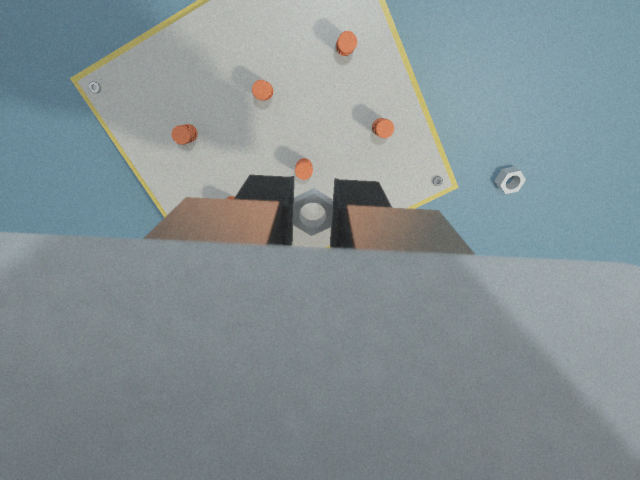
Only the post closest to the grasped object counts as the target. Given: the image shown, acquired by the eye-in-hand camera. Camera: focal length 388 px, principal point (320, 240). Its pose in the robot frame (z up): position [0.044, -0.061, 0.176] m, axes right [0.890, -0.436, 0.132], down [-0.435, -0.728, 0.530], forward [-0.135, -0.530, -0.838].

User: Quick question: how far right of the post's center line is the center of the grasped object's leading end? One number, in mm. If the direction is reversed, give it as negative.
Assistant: 4

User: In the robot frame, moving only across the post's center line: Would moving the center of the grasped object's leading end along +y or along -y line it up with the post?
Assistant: +y

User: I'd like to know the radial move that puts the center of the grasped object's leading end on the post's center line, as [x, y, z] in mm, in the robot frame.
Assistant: [-0.8, 6.6, -1.6]

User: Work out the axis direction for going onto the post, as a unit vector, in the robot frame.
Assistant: [0.00, -0.24, -0.97]

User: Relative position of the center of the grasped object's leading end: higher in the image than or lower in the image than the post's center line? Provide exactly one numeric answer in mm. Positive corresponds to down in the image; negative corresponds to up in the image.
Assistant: 6

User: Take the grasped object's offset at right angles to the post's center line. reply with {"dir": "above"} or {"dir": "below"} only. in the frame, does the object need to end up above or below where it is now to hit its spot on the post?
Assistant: {"dir": "above"}

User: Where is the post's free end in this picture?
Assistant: (303, 171)

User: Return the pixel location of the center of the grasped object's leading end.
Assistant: (312, 208)

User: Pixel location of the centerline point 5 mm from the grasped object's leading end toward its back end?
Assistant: (312, 213)

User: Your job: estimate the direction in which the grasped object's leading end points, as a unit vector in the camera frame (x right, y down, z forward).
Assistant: [0.00, -0.41, 0.91]

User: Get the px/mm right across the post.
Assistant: 2.3

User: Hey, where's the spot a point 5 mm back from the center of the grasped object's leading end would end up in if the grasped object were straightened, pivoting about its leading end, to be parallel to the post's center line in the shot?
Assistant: (313, 212)

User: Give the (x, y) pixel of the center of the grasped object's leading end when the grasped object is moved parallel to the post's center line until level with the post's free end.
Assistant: (312, 184)
